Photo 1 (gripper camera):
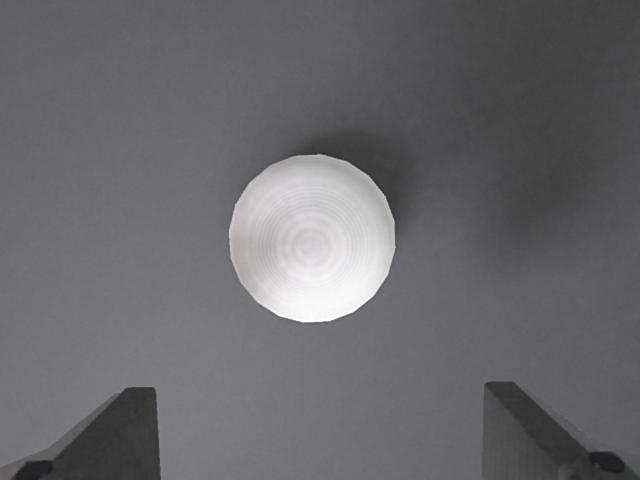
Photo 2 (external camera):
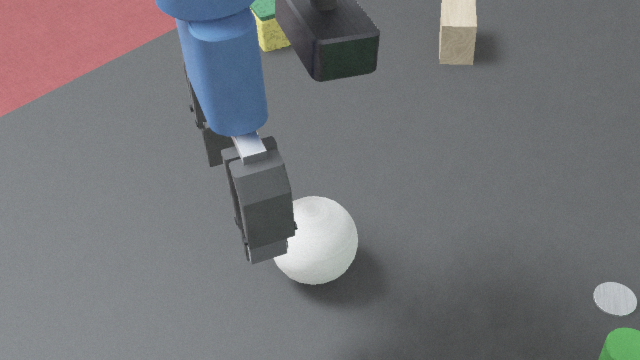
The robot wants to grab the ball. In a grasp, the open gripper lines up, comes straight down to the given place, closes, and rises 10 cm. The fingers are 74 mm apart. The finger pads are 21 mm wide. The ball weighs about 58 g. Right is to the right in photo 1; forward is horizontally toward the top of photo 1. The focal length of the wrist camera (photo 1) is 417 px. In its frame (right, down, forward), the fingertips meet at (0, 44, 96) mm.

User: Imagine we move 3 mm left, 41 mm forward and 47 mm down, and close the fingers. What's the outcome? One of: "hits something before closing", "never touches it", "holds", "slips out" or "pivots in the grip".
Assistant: holds

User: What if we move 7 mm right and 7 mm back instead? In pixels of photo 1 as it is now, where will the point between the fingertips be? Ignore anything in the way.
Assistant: (349, 463)

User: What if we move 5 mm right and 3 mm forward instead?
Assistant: (344, 422)

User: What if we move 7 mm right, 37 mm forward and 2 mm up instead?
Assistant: (354, 277)

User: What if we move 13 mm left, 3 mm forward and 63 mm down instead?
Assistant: (285, 331)
